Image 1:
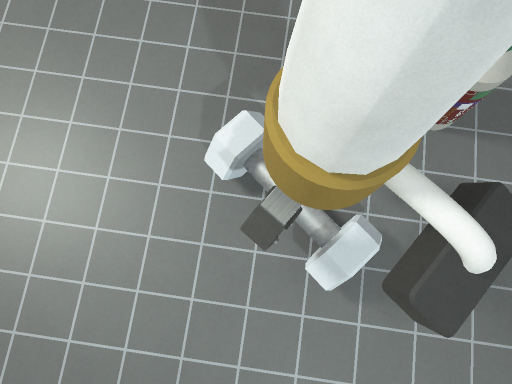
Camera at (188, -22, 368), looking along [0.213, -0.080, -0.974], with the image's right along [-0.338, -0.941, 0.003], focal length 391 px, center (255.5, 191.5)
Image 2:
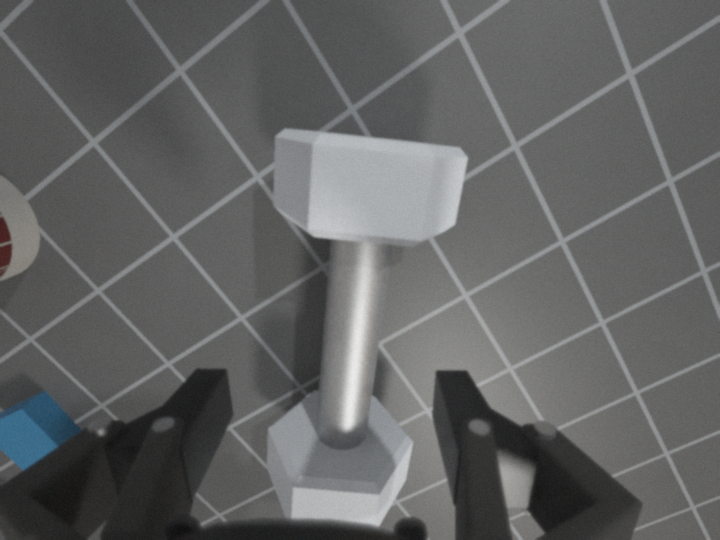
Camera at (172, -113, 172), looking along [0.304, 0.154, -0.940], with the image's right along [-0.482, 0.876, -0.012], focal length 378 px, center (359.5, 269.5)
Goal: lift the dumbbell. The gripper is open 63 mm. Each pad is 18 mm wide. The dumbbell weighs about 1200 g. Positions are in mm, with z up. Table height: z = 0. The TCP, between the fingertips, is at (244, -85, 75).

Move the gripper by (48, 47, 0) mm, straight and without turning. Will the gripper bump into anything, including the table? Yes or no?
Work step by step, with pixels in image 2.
Path of the gripper's tip: (331, 393) to (385, 539)
Height above the table: 75 mm to 75 mm
Nothing is in the way.
Answer: No

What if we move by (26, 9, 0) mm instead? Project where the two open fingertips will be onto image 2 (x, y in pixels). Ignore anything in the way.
(225, 460) and (413, 462)

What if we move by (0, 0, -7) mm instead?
(237, 379) and (430, 381)

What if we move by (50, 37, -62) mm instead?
(300, 414) and (421, 415)

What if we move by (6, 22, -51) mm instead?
(307, 350) and (447, 351)

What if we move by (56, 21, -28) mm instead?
(247, 464) and (392, 465)

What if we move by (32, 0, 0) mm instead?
(194, 461) and (381, 463)
